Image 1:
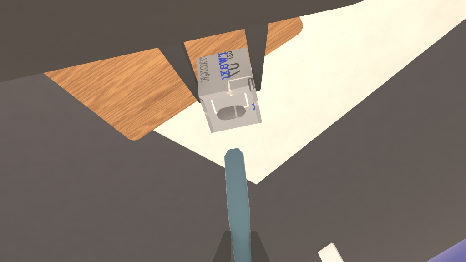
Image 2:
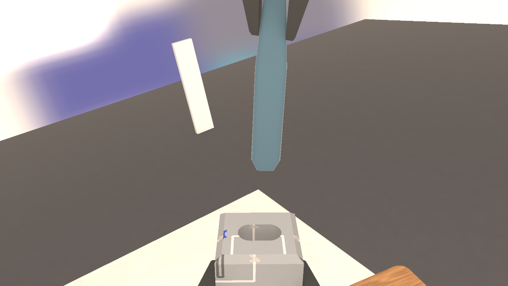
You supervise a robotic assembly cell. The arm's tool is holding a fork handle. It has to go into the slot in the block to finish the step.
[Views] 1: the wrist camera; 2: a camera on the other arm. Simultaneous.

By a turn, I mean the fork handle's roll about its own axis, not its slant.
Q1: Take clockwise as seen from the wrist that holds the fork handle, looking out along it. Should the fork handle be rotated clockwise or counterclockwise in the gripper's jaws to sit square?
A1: clockwise
